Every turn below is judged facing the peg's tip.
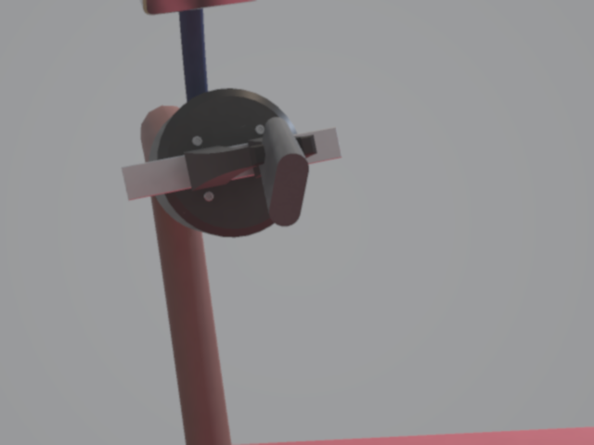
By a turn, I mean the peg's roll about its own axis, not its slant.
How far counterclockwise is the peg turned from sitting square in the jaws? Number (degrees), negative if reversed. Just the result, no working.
-18
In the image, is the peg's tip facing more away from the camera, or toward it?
Toward
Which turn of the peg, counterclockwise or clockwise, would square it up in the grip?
Counterclockwise
